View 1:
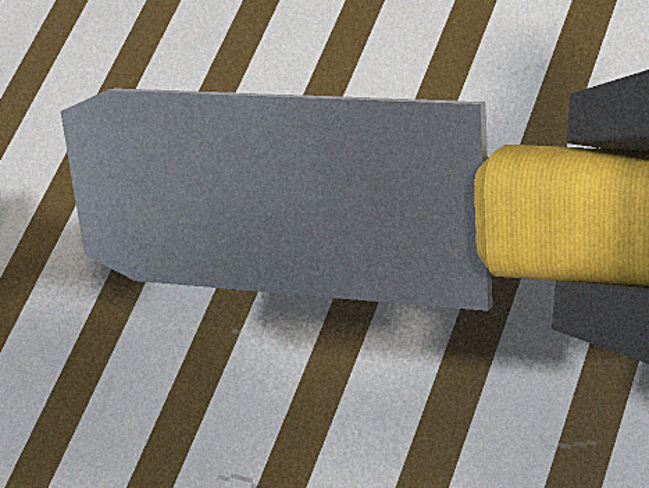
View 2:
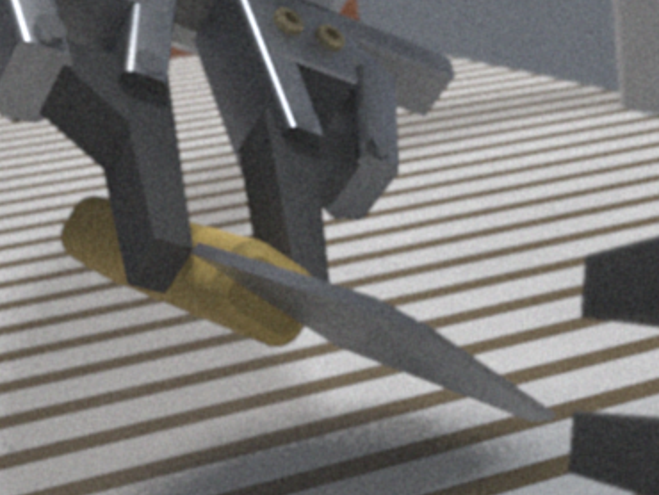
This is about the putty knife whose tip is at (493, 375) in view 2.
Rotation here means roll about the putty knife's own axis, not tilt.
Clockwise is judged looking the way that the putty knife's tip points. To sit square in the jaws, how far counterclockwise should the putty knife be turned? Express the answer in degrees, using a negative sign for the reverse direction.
-17
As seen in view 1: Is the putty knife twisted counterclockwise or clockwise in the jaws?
Counterclockwise
